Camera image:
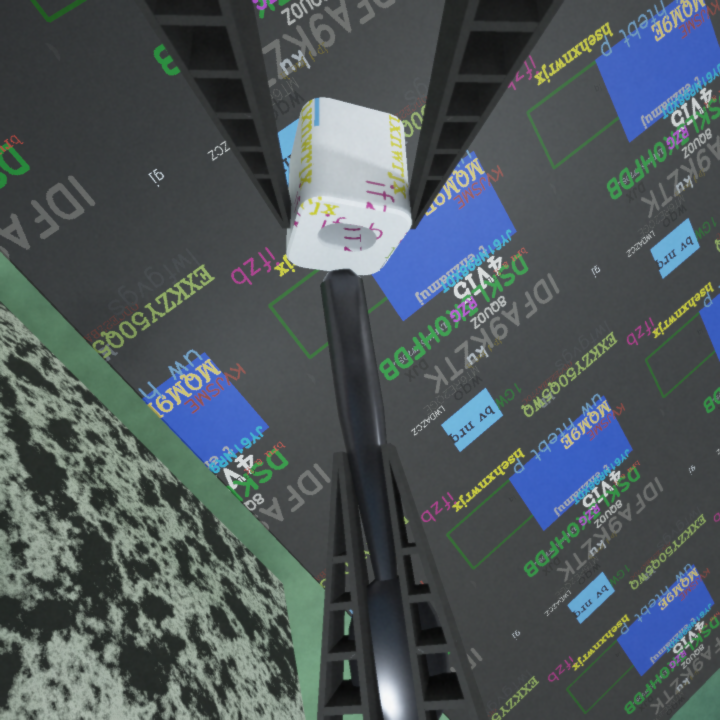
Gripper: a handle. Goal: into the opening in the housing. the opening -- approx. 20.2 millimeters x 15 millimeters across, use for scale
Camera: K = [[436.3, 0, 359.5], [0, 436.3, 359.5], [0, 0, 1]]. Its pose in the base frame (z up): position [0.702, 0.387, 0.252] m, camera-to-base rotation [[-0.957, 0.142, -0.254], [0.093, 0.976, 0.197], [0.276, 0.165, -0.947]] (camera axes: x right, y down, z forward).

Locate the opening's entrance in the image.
[347, 238]

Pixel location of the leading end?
[339, 272]

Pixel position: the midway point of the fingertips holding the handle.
[365, 449]

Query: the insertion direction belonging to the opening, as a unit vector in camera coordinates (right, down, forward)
[-0.03, -0.95, 0.33]

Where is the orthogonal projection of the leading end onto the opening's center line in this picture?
[347, 261]

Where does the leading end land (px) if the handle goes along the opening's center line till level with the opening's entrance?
[339, 250]

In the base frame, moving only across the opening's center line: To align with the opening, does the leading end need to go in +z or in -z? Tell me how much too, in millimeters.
6.9 mm +z

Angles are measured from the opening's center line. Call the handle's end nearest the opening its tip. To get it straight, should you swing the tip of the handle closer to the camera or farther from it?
farther

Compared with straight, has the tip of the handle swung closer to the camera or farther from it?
closer

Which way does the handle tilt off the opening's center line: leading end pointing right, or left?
left

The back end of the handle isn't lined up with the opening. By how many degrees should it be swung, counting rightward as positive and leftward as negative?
-7°

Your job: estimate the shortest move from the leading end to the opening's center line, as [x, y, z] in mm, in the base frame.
[-1.4, -3.5, 6.9]

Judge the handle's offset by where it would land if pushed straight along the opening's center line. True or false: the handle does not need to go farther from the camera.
True

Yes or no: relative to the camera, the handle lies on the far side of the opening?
Yes

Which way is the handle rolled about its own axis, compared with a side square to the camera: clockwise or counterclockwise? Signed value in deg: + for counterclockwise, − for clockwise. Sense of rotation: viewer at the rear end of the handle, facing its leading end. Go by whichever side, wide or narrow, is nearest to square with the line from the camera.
-2

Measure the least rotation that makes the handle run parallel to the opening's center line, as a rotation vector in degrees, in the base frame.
[3, 3, -7]

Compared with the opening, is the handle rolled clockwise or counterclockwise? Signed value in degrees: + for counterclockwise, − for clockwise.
18

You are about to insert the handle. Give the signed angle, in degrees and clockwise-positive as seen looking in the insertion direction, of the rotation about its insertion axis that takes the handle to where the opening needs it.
+18°

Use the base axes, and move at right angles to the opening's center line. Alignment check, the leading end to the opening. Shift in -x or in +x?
-x

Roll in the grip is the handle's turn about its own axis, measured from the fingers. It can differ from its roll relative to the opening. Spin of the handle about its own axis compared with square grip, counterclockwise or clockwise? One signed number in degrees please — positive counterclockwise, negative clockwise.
-14
